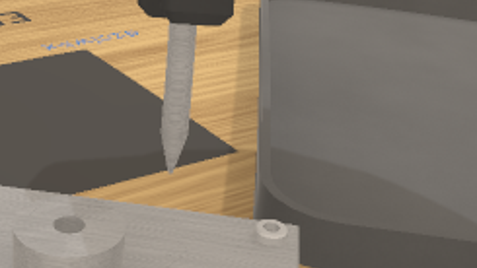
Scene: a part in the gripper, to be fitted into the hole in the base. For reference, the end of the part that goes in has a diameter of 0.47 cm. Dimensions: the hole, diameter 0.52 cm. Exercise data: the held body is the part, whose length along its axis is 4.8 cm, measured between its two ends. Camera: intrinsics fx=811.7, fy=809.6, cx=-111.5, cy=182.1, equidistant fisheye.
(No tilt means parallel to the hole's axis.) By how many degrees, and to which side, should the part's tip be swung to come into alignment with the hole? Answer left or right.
2 degrees, right
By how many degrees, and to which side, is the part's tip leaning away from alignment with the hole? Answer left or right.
2 degrees, left
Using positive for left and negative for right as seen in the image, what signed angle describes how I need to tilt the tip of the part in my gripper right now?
-2°
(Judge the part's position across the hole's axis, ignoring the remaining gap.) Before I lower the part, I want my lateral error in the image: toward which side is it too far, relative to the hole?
The right.
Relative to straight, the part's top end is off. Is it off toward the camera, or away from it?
away
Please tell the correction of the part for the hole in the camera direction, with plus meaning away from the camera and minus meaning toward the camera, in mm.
-14.4 mm
